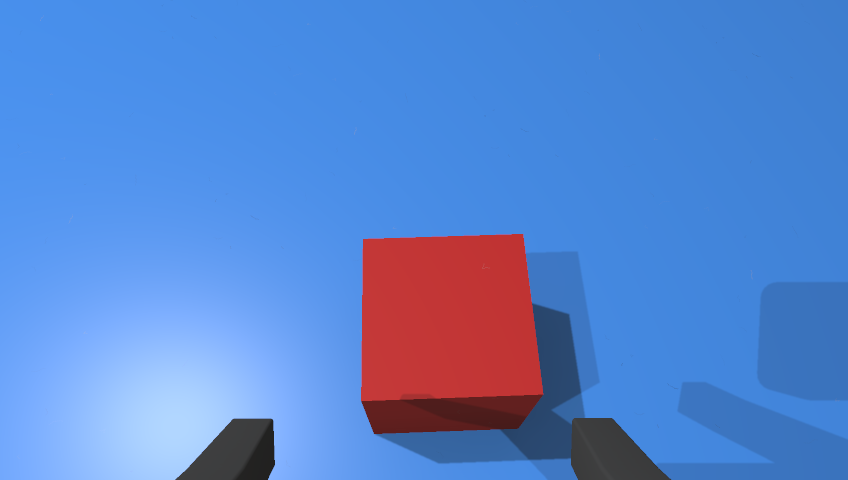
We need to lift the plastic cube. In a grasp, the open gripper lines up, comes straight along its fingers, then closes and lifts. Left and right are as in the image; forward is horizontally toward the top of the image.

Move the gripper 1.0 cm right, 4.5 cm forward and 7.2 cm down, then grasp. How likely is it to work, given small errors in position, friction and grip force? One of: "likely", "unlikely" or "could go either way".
likely
